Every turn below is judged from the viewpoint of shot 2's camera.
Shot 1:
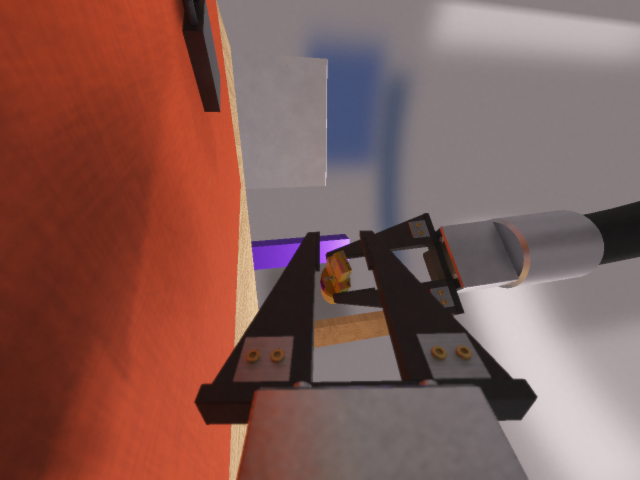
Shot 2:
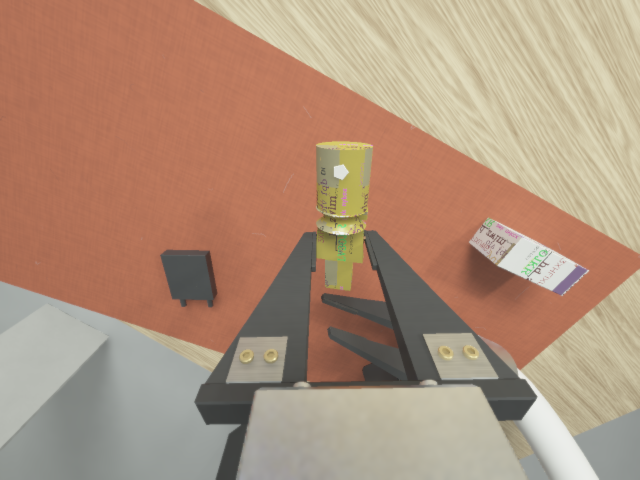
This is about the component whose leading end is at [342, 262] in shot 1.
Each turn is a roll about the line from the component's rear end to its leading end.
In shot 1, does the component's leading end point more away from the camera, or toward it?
Toward

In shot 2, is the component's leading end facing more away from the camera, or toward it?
Away

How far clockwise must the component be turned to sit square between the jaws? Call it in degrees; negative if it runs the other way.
-12
